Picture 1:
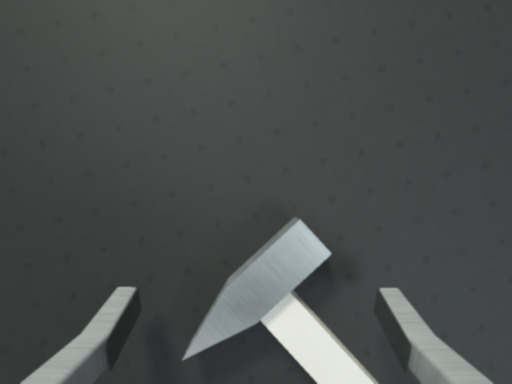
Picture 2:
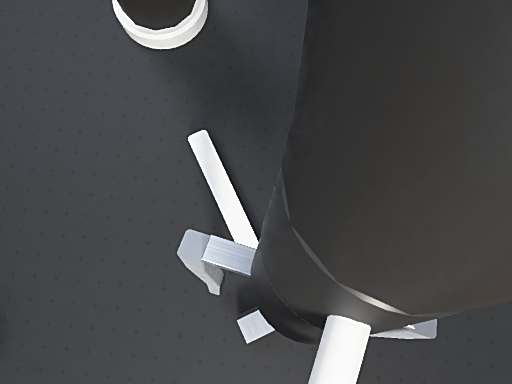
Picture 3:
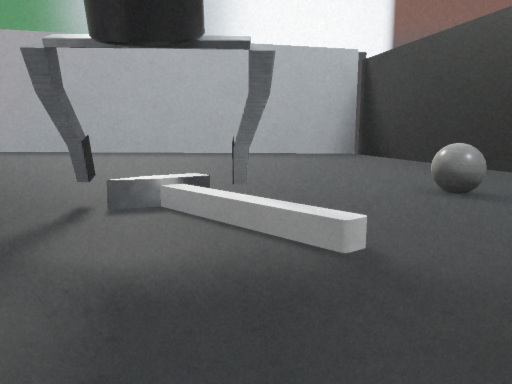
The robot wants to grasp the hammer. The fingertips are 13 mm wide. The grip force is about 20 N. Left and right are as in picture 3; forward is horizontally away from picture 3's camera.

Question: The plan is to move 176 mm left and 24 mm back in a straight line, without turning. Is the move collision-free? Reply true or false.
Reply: false
